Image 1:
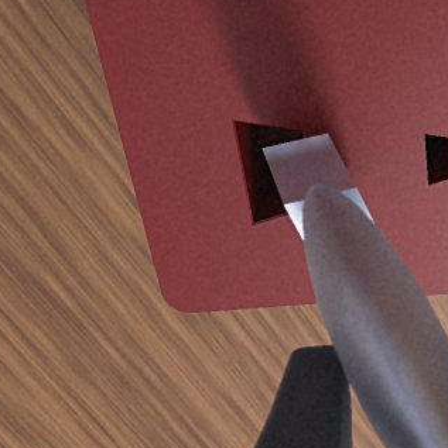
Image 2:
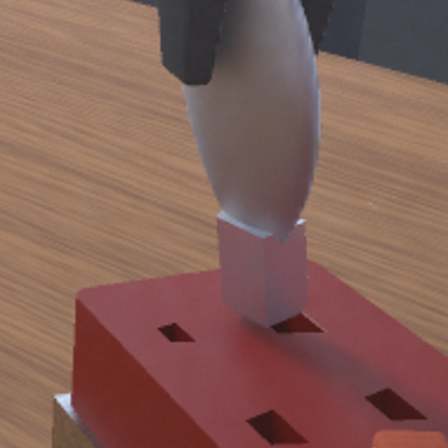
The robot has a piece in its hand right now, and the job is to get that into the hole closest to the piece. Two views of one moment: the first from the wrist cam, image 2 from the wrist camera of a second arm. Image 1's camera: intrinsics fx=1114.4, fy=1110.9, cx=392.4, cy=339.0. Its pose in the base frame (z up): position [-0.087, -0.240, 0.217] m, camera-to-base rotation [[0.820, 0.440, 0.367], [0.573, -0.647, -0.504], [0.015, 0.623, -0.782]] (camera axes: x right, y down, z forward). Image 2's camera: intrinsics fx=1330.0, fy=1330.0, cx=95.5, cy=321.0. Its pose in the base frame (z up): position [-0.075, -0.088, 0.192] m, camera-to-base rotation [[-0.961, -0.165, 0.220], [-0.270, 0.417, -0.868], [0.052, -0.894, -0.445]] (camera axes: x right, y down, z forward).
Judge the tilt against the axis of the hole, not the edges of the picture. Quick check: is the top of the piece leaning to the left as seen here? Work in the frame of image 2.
Yes.

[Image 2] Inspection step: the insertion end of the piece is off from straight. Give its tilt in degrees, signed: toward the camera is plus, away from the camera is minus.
-12.5°

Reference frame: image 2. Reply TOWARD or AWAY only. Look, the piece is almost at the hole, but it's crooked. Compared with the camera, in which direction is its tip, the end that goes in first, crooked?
AWAY

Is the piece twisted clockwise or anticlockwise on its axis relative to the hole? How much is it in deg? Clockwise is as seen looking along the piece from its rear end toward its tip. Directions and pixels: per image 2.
anticlockwise, 17.8°

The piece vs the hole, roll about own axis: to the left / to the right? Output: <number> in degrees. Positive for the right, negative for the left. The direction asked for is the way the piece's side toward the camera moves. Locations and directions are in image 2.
17.8

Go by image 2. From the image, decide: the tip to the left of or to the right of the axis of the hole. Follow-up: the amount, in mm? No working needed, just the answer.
left, 4.2 mm

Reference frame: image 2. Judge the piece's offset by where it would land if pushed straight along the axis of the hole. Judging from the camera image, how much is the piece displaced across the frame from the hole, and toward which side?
4.2 mm toward the left

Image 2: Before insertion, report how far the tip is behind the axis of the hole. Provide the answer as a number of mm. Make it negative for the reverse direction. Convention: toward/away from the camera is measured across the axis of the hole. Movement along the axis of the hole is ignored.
-3.1
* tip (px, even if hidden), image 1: (313, 175)
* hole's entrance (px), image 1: (276, 172)
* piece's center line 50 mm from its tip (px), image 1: (407, 376)
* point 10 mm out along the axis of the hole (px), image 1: (270, 211)
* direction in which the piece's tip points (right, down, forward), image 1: [-0.24, -0.50, 0.83]
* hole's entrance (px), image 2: (283, 316)
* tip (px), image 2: (260, 309)
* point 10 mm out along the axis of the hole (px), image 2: (289, 266)
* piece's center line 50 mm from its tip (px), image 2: (247, 59)
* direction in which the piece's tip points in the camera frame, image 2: [0.12, 0.79, 0.60]
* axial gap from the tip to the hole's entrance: 2.3 mm
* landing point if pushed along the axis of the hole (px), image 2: (259, 320)
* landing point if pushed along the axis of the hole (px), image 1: (314, 167)
